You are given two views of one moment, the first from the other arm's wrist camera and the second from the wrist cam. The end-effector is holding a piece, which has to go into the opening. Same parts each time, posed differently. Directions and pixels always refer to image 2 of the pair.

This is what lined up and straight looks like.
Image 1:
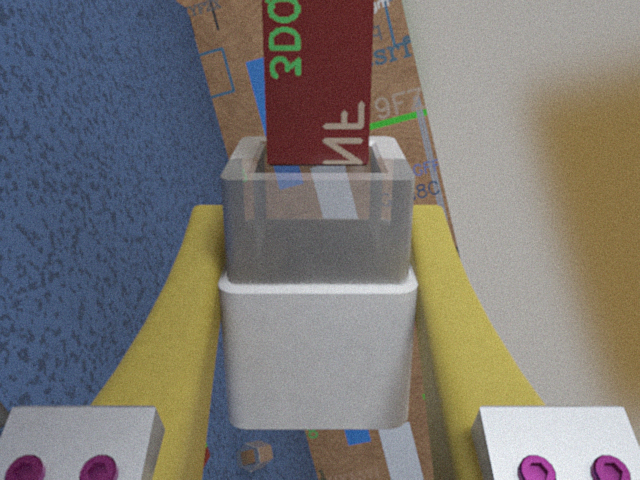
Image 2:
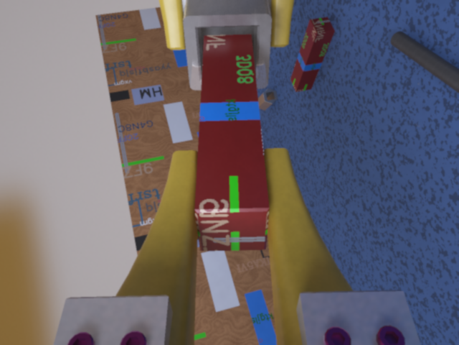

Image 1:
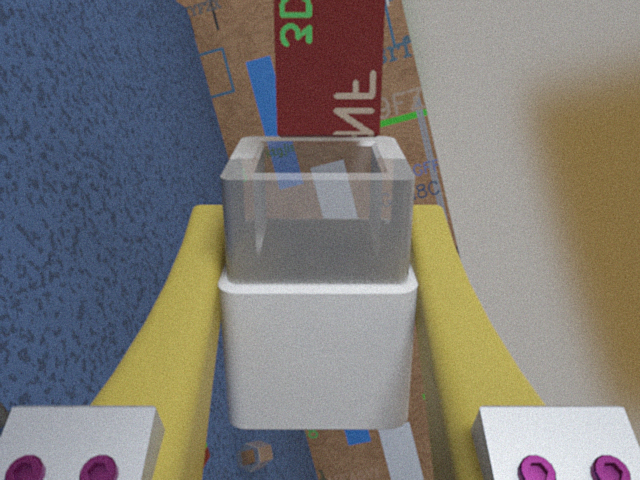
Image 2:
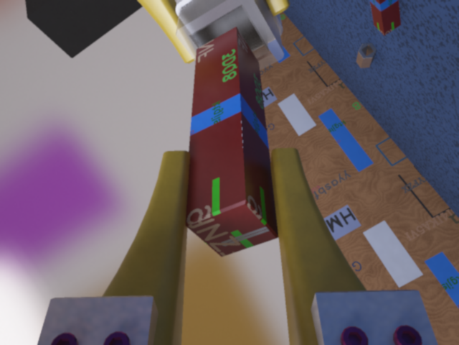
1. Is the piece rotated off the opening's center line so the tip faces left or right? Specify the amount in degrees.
left, 0.1°
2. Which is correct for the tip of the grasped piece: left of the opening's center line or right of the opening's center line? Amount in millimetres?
left, 1.2 mm
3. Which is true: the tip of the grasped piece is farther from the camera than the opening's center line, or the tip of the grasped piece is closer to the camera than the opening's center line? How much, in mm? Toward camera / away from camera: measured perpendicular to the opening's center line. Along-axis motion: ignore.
farther, 1.3 mm
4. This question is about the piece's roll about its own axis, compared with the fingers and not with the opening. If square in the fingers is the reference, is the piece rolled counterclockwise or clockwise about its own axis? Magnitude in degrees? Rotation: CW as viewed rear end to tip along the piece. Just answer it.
counterclockwise, 29.8°

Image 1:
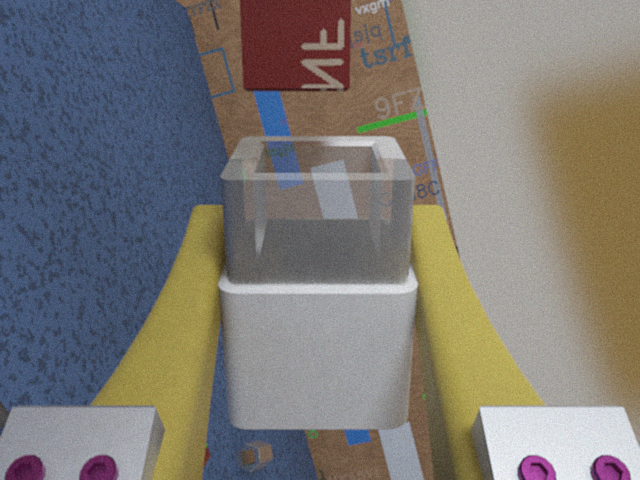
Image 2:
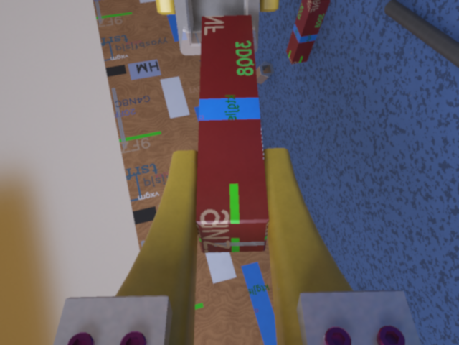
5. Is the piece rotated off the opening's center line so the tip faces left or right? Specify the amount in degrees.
left, 0.2°
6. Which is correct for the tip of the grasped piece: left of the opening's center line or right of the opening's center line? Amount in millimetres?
right, 3.3 mm
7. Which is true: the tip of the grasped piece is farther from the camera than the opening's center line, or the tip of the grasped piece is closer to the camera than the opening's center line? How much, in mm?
closer, 0.2 mm
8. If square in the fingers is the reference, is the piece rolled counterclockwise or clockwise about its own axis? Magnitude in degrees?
0.0°

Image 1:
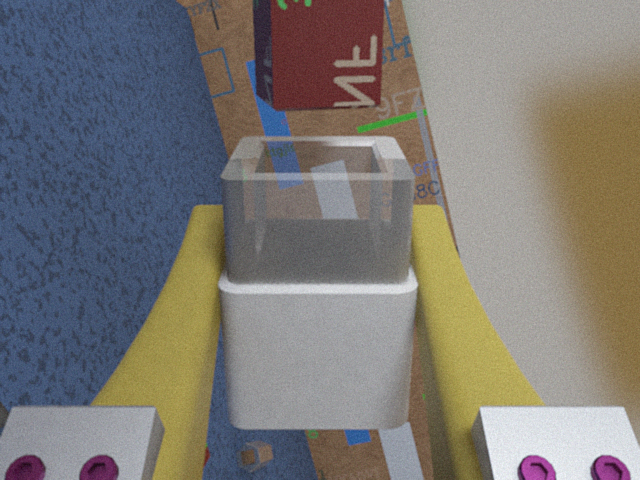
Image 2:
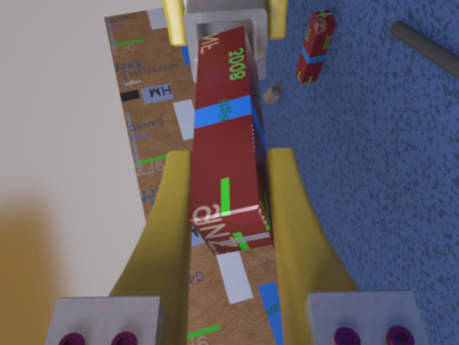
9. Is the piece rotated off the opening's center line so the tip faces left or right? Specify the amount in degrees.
left, 0.1°
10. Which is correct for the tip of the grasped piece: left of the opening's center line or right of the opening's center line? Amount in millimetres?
right, 0.3 mm
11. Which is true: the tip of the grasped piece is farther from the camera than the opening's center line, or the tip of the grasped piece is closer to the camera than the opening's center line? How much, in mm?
closer, 4.8 mm
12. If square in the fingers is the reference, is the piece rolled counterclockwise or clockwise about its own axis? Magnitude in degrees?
counterclockwise, 17.1°
